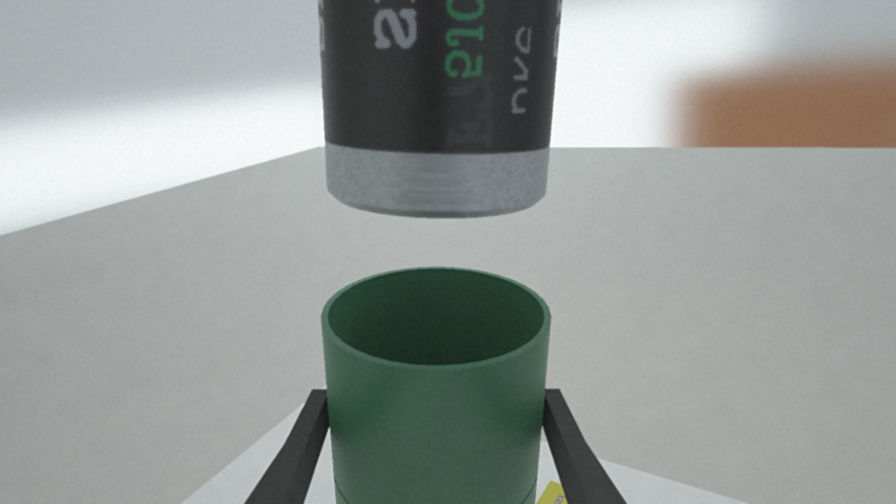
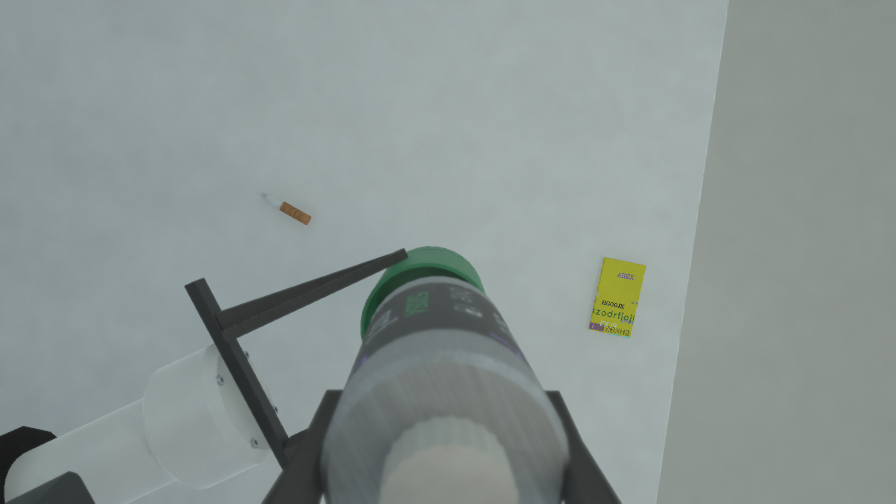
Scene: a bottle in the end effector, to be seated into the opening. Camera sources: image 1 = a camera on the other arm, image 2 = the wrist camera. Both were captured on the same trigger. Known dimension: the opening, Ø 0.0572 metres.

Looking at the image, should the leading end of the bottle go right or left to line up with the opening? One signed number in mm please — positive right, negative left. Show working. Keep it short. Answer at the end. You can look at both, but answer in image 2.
Leading end at [437, 344], opening at [427, 328]
Gap along the axis ≈ 29.8 mm
Pushed straight in, it lands at [438, 324]
Its miss has a component of 10.4 px right
Scale that way ≈ 2.21 px/mm
Offset = 10.4 / 2.21 = 4.7 mm
Final answer: -4.7

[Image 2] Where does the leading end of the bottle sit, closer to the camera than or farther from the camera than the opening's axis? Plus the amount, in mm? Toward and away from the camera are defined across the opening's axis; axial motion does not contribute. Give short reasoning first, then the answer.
Image 2: leading end at [437, 344], opening at [427, 328]
Image 1: leading end at [436, 194], opening at [436, 307]
Let g be the gap along the axis, d the offset away from image 2's camera, and s the offset to the right in image 2
s ≈ 4.7 mm
In image 2 it looks 5.6 mm out along the axis: 0.28 g + 0.96 d - 0.03 s = 5.6
In image 1 it looks 29.2 mm out along the axis: 0.9 g - 0.21 d + 0.38 s = 29.2
Solving: g = 29.8 mm, d = -2.7 mm
Final answer: Closer, 2.7 mm

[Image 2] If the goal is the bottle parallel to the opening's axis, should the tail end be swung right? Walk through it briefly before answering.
Leading end at [437, 344]
50 mm back along its center line: [441, 396]
If it were straight, that would be at [434, 396]
The difference has a component of 6.1 px right
At about 3.35 px/mm, that's 6.1 / 3.35 = 1.8 mm
Its tail end leans asin(1.8 / 50) = 2° that way, so its leading end points left
Final answer: No
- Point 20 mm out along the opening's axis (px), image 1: [436, 236]
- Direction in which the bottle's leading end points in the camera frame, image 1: [-0.03, 0.95, 0.31]
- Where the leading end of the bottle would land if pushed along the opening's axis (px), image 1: [436, 299]

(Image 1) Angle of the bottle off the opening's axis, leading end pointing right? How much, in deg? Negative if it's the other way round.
-1
